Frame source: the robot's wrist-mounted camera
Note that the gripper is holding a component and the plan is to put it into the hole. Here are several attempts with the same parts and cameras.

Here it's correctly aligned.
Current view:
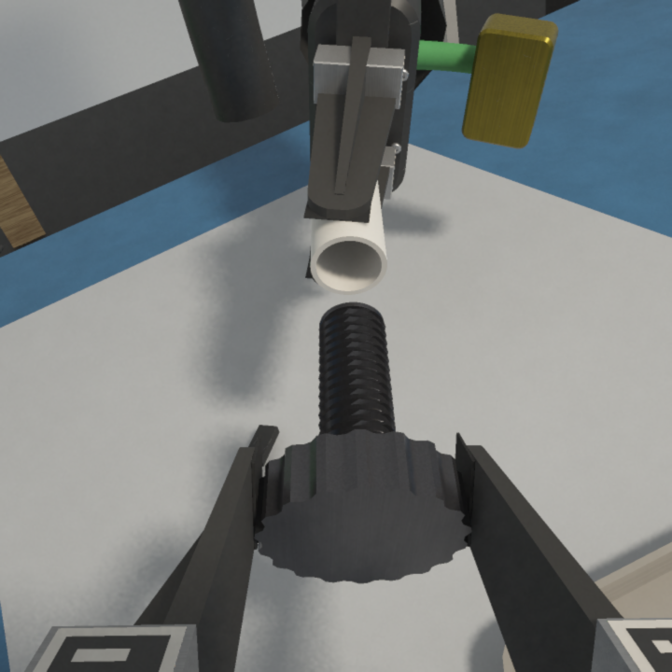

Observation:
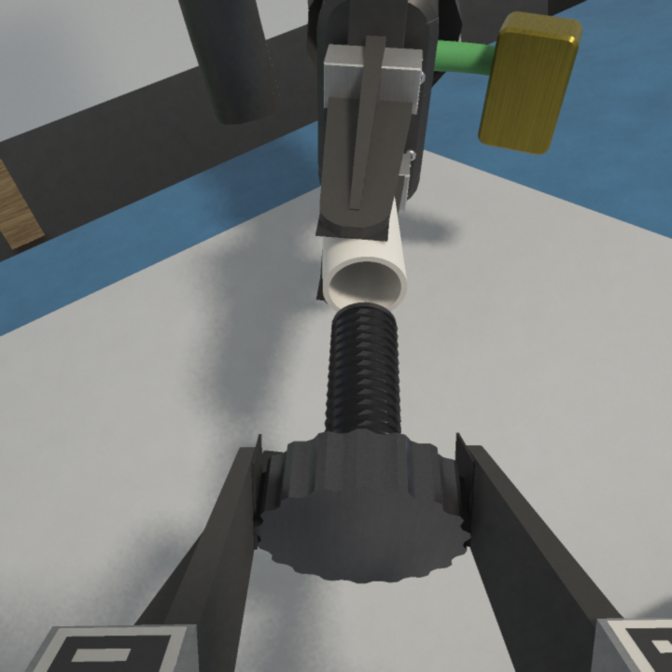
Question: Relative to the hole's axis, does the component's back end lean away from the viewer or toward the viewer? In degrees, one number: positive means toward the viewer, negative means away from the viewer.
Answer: 0
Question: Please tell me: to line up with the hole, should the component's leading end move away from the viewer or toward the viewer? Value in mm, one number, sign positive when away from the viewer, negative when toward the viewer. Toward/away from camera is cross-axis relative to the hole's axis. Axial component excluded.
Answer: -7.6
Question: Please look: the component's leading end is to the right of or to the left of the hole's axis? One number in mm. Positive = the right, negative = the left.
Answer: -1.0
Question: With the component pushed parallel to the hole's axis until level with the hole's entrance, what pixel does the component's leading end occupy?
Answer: (363,307)
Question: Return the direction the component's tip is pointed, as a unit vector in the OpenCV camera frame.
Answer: [0.04, -0.73, 0.68]

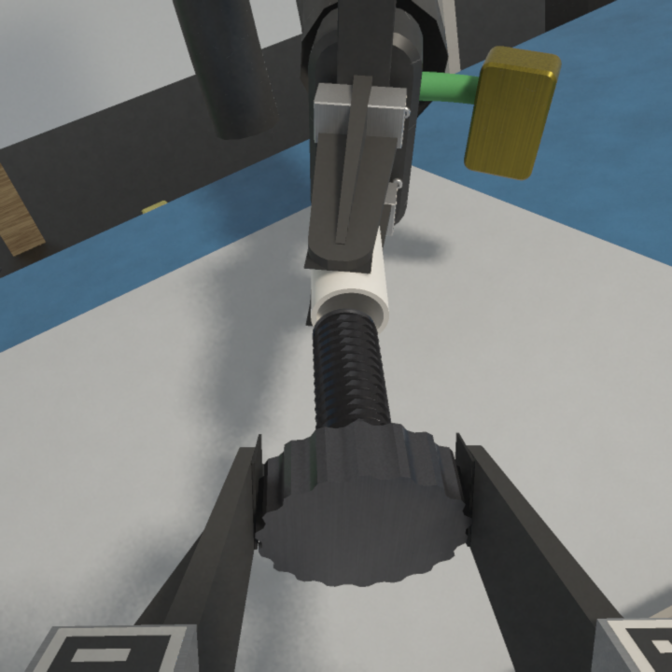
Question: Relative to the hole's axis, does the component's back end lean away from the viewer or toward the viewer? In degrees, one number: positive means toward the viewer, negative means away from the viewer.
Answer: 3
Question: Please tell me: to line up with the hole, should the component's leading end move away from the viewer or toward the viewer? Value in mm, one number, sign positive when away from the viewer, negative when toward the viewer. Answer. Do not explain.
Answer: 4.9
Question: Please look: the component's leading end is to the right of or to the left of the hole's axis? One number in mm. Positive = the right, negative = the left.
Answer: -1.9
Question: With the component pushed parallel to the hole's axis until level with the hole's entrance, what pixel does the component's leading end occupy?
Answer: (343,306)
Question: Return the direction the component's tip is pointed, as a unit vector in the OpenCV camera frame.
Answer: [-0.05, -0.68, 0.73]

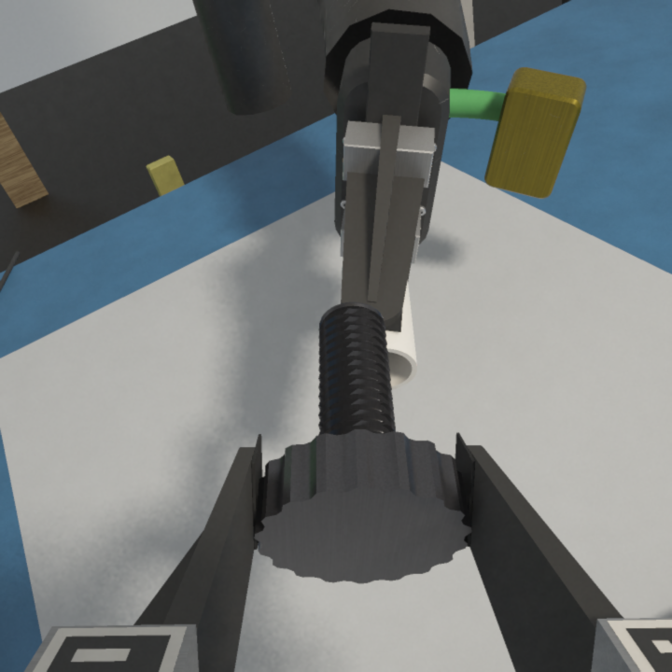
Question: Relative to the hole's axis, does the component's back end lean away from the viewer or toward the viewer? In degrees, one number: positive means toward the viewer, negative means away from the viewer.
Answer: 4
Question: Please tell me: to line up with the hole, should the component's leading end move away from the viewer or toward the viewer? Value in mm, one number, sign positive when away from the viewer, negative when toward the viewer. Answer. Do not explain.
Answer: 29.7
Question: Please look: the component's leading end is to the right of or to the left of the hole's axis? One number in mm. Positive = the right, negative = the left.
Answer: -8.2
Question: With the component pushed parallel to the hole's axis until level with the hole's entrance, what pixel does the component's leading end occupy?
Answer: (351,314)
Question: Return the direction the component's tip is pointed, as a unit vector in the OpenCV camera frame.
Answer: [-0.02, -0.73, 0.68]

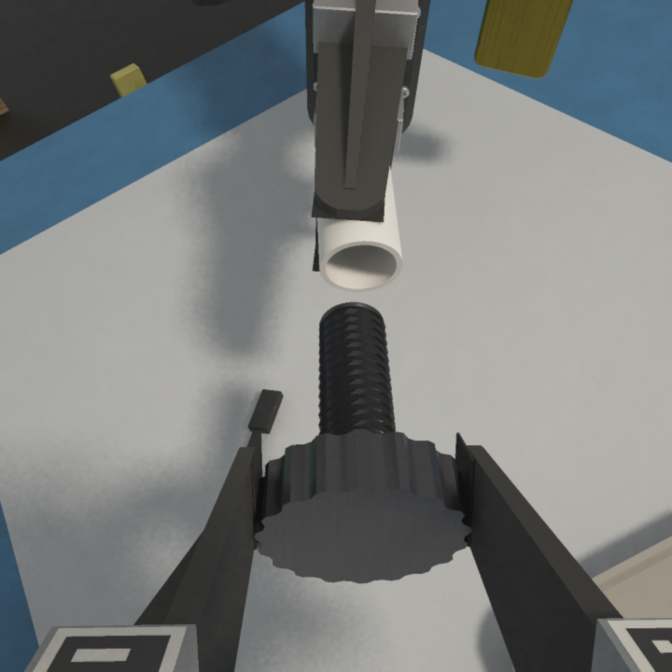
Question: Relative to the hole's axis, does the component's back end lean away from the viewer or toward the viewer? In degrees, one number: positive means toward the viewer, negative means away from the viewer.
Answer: 12
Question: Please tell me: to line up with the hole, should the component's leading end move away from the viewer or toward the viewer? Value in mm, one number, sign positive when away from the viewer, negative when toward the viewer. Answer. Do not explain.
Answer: -6.6
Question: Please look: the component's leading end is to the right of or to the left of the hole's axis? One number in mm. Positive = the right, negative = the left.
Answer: -4.1
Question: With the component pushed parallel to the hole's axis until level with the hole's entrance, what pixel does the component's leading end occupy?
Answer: (348,282)
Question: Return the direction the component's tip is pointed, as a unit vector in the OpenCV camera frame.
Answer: [-0.02, -0.73, 0.68]

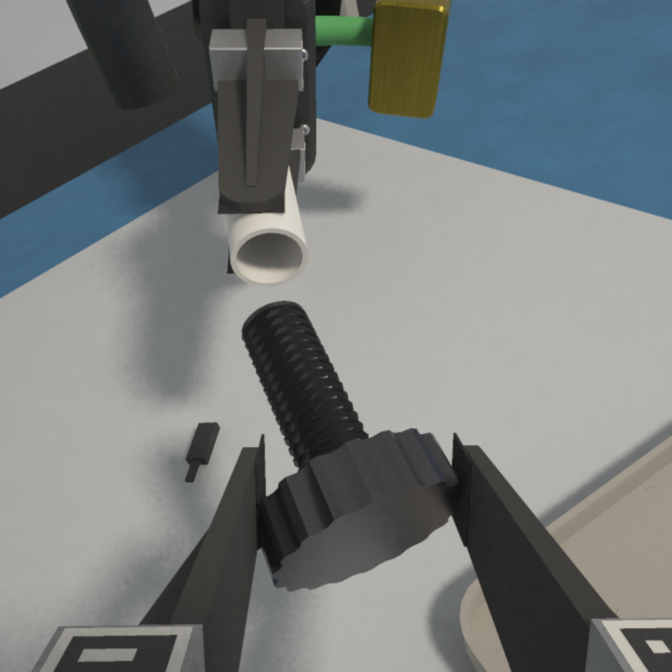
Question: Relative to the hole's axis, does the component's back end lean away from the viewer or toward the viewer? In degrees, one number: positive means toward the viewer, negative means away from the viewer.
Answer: -4
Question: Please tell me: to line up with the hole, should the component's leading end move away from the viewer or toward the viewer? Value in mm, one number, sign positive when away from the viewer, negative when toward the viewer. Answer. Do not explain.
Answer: 3.1
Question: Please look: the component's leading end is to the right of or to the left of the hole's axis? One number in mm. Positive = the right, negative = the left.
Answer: -1.9
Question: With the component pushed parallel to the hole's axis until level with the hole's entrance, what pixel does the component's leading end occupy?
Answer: (262,252)
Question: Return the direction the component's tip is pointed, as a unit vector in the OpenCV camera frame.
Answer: [-0.39, -0.74, 0.55]
